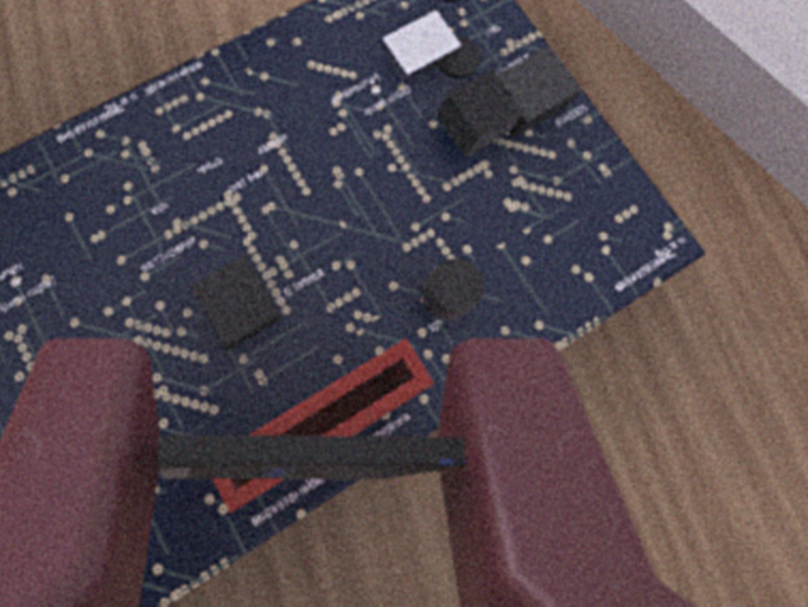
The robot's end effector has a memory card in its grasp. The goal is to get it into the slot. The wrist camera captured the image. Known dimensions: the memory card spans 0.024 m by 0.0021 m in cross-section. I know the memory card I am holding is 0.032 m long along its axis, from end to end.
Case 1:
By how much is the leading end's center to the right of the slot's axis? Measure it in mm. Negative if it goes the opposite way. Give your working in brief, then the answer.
Leading end at (275, 468), slot at (322, 422)
Gap along the axis ≈ 6.6 mm
Pushed straight in, it lands at (274, 468)
Its miss has a component of 48.0 px to the left
Scale that way ≈ 8.55 px/mm
Offset = 48.0 / 8.55 = 5.6 mm
So: -5.6

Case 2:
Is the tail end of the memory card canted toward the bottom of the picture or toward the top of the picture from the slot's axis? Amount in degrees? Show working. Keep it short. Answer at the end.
Leading end at (275, 468)
30 mm back along its center line: (313, 451)
If it were straight, that would be at (282, 470)
The difference has a component of 18.3 px toward the top of the picture
At about 13.92 px/mm, that's 18.3 / 13.92 = 1.3 mm
Its tail end leans asin(1.3 / 30) = 2° that way, so its leading end points toward the bottom of the picture
So: Up, 2°

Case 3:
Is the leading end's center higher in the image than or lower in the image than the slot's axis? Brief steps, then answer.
Leading end at (275, 468), slot at (322, 422)
Gap along the axis ≈ 6.6 mm
Pushed straight in, it lands at (274, 468)
Its miss has a component of 46.4 px toward the bottom of the picture
Scale that way ≈ 9.21 px/mm
Offset = 46.4 / 9.21 = 5.0 mm
So: Lower

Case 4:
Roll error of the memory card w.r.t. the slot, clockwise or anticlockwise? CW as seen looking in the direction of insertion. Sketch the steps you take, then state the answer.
Across its leading end, its midline runs from (274, 479) to (275, 458)
Matched to the slot, that would run from (279, 477) to (270, 459)
So it's rolled about 30° clockwise
So: Clockwise

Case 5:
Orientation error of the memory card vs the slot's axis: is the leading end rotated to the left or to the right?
Left

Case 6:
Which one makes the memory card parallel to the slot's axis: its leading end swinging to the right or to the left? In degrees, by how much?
Right, 5°
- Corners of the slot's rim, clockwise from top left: (224, 468), (402, 357), (414, 377), (235, 490)
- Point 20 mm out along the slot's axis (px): (335, 412)
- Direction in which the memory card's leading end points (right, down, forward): [-0.13, 0.43, 0.90]
